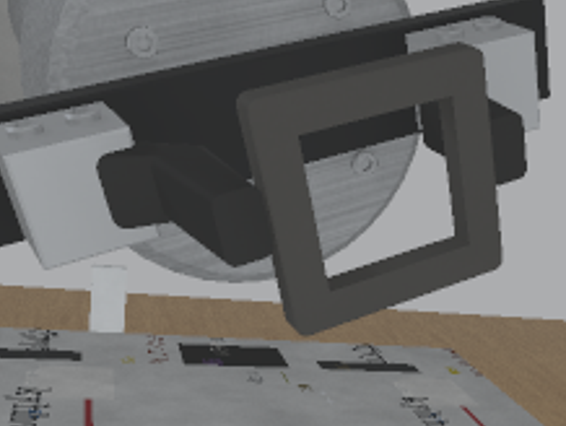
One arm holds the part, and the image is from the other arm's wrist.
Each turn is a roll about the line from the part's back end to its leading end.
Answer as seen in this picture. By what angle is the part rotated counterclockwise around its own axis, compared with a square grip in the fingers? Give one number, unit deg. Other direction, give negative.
0
